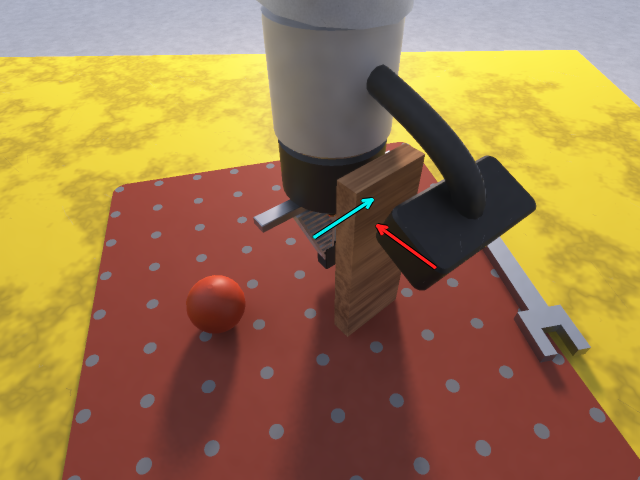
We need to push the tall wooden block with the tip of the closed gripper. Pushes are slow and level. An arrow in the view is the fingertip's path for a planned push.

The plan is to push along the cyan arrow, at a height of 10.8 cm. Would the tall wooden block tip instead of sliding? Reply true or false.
true
